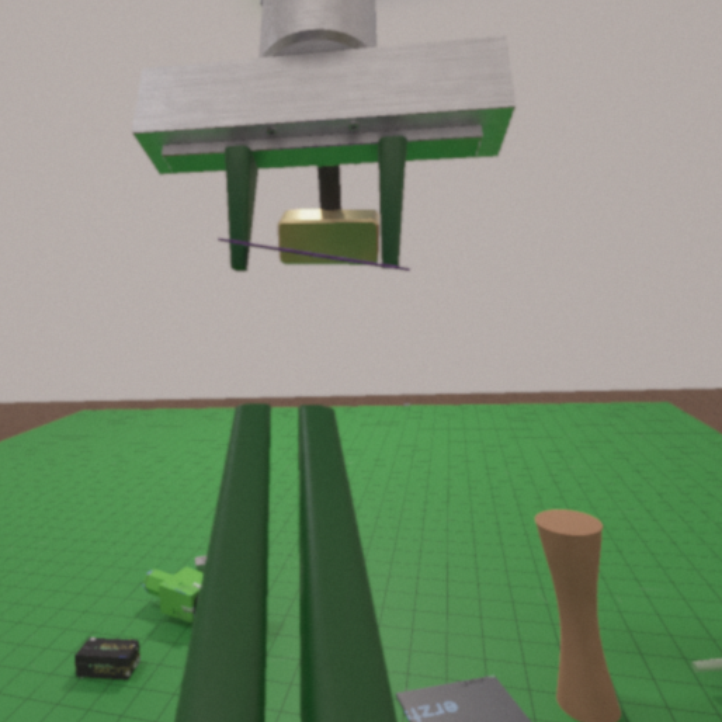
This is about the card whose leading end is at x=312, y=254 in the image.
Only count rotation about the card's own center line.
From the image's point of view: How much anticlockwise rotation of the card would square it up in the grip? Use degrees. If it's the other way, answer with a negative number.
10
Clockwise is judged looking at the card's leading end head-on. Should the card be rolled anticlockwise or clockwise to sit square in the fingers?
Anticlockwise
